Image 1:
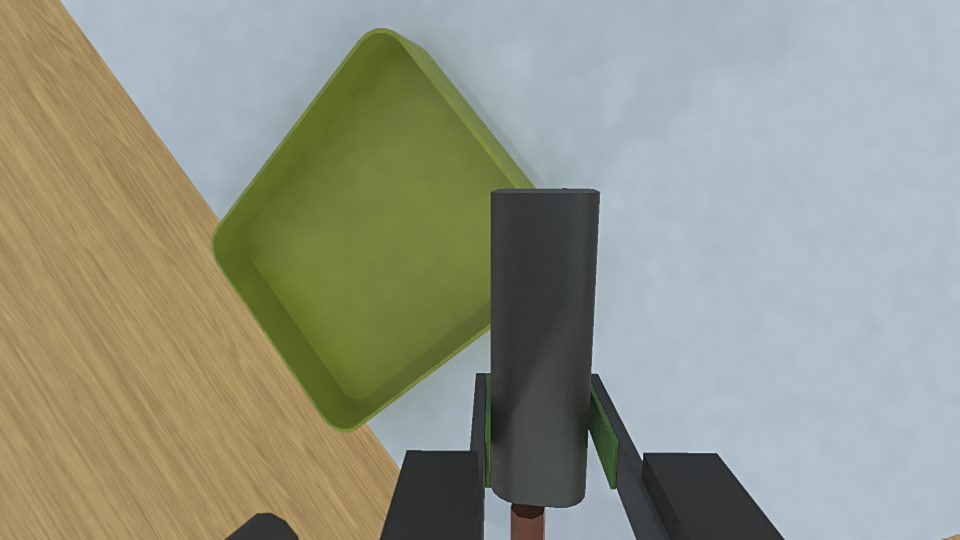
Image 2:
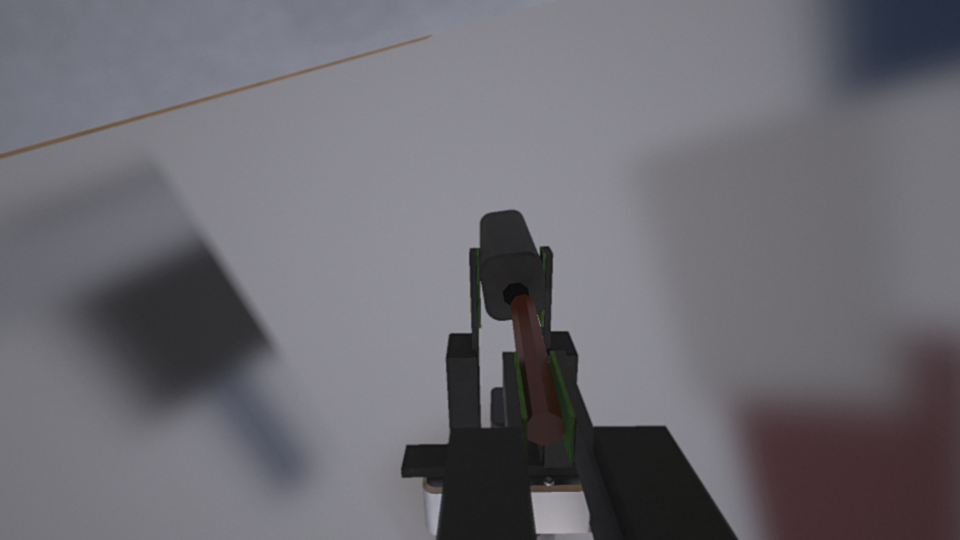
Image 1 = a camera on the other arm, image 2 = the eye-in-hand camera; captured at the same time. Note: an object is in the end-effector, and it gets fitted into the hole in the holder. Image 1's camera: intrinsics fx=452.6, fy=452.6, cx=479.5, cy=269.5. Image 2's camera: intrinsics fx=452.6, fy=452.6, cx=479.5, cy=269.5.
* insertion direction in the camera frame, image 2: [0.00, -0.34, 0.94]
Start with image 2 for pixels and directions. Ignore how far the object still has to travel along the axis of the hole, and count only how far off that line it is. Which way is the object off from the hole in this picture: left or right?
right
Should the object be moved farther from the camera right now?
No
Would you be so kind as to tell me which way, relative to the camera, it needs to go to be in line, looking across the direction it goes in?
Toward the camera
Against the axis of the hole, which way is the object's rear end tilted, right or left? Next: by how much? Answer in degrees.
left, 1 deg
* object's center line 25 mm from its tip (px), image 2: [528, 338]
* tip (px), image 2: [522, 305]
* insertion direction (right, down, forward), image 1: [-0.01, -0.98, -0.21]
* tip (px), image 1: [527, 506]
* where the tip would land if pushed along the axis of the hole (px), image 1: [528, 483]
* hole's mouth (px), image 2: [516, 294]
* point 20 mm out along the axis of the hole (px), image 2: [520, 317]
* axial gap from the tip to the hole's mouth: 7 mm
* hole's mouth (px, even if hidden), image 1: [535, 479]
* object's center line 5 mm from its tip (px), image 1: [527, 522]
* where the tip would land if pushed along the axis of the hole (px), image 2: [521, 298]
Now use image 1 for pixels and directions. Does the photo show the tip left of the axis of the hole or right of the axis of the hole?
left
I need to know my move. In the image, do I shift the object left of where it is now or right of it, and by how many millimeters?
Right of it, 2 mm
